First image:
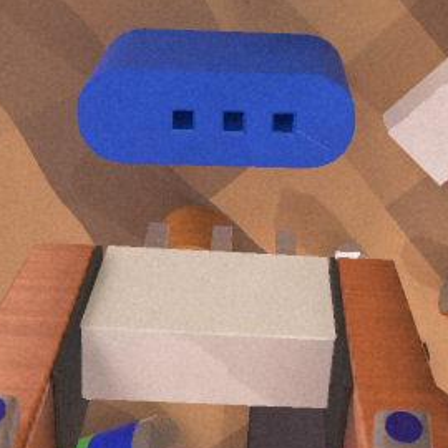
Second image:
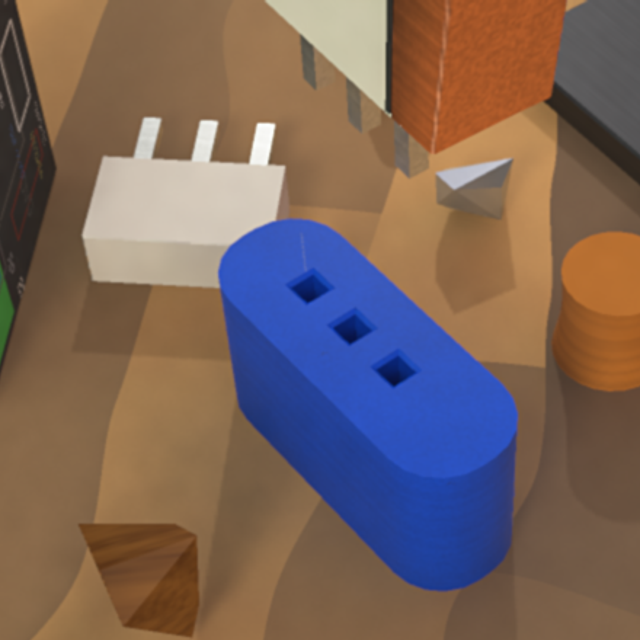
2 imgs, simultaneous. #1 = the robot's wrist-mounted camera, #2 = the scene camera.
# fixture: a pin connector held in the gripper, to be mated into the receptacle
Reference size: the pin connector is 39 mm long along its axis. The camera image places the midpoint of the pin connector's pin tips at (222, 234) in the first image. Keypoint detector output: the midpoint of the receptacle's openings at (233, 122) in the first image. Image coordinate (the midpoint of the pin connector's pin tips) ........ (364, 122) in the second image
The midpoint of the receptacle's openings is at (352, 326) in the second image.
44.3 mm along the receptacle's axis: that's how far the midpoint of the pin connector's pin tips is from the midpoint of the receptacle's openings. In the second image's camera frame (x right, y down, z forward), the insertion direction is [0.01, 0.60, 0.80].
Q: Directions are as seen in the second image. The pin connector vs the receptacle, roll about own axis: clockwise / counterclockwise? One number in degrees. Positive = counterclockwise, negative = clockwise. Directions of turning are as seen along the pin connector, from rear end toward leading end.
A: -2
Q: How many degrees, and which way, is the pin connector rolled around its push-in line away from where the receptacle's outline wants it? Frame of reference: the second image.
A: 2° clockwise.
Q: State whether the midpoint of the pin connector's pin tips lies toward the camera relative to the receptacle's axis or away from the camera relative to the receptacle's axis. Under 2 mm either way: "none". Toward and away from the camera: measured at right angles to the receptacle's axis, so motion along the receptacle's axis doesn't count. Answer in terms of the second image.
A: Away
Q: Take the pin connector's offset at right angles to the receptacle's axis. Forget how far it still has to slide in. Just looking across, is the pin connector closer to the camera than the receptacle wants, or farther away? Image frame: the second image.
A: farther away
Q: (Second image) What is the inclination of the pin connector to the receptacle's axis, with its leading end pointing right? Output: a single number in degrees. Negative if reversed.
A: 0
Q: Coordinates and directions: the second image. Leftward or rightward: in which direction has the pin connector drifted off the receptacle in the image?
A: Rightward
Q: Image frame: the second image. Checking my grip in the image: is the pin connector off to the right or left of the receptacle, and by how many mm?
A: Right, 4.0 mm
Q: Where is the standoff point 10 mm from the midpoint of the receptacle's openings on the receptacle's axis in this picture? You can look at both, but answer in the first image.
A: (231, 139)
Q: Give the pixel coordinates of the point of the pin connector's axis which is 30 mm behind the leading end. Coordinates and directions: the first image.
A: (211, 331)
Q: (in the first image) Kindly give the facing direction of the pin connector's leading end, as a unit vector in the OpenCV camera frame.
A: [-0.04, -0.36, 0.93]
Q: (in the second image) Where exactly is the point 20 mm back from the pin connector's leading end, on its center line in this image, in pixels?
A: (360, 19)
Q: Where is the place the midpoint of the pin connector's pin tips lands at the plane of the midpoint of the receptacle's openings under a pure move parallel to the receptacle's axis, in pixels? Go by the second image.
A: (374, 313)
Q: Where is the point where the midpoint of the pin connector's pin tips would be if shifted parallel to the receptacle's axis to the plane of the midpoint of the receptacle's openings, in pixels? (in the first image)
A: (232, 141)
